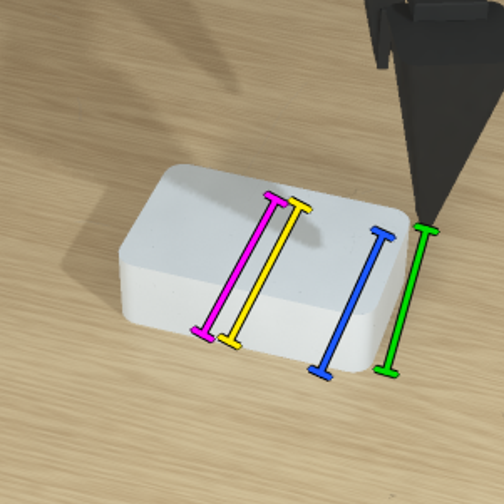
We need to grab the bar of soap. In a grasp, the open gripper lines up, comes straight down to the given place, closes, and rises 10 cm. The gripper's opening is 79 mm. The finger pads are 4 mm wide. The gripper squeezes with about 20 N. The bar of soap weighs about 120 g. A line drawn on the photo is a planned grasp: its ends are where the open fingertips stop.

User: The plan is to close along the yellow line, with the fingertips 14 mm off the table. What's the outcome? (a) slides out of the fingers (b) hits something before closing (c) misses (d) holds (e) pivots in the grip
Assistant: d
